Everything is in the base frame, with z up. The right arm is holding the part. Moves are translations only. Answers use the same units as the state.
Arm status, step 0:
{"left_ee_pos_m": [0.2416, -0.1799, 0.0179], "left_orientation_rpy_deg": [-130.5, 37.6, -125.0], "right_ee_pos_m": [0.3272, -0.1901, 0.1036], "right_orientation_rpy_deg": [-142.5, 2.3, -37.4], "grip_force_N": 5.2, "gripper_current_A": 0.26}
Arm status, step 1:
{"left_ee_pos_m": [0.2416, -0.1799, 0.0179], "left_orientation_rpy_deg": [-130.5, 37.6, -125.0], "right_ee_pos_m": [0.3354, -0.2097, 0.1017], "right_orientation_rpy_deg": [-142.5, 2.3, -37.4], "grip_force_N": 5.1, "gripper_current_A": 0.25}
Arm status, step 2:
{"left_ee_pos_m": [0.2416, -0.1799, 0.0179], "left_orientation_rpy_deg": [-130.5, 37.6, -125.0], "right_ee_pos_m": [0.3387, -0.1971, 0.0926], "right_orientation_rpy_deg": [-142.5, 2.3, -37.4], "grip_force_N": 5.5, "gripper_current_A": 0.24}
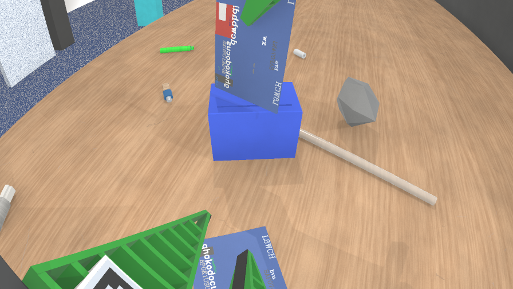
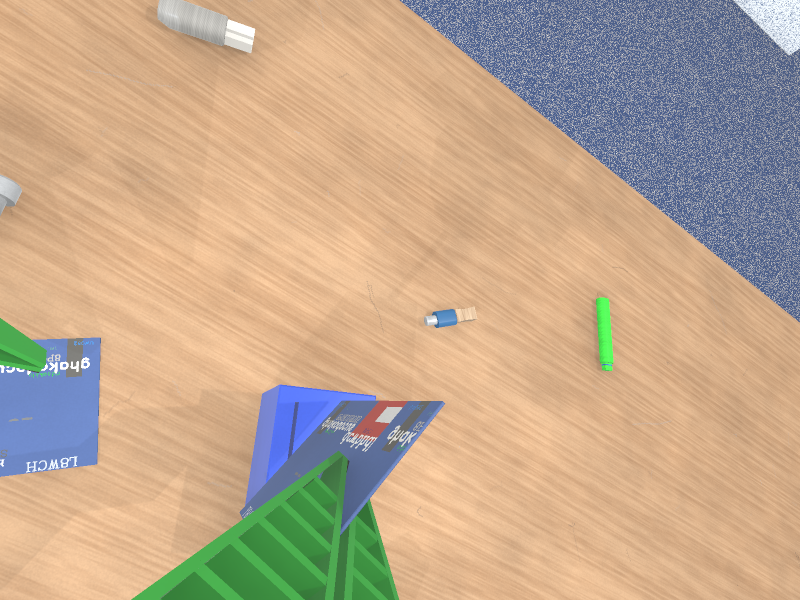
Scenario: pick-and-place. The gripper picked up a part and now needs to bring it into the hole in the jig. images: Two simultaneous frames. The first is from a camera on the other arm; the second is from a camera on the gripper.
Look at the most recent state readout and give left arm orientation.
[-130.5, 37.6, -125.0]

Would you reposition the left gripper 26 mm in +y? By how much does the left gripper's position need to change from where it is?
[0.0000, 0.0260, 0.0000]
